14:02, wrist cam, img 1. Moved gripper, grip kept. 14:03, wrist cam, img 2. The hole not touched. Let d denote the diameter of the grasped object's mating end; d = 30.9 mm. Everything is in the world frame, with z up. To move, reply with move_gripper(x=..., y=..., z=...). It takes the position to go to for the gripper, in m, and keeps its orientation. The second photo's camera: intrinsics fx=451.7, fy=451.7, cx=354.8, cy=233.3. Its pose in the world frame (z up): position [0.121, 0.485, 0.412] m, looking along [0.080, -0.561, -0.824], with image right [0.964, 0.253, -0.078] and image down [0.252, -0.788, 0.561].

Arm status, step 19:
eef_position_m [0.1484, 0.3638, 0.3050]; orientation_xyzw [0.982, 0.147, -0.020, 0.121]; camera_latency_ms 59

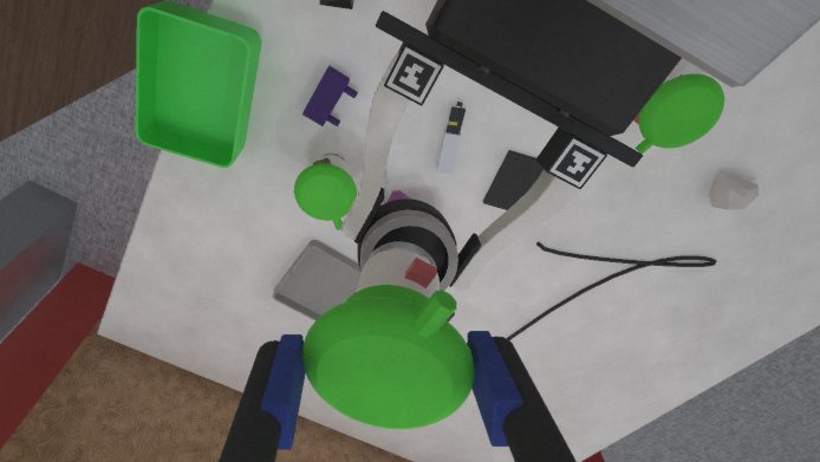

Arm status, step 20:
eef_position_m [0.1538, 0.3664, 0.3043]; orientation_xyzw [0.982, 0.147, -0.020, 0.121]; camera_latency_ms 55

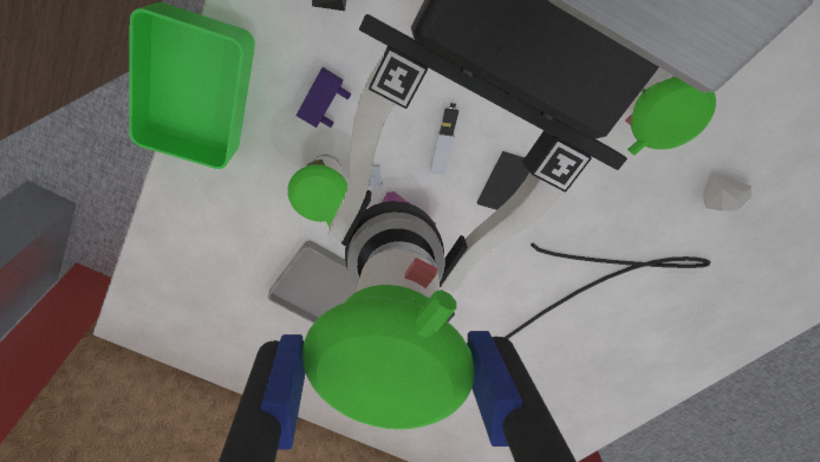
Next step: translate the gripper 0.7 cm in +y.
move_gripper(x=0.1538, y=0.3734, z=0.3043)

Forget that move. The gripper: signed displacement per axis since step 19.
[0.0054, 0.0026, -0.0007]

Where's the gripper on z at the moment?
0.3043
